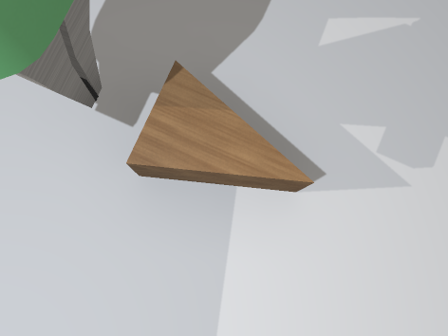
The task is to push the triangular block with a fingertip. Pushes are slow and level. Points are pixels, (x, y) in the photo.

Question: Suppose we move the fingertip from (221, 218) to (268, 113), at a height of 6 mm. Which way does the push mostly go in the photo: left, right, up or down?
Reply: up

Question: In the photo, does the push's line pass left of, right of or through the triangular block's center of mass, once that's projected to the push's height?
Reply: Right of it

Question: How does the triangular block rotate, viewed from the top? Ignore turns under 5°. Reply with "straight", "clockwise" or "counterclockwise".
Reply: counterclockwise
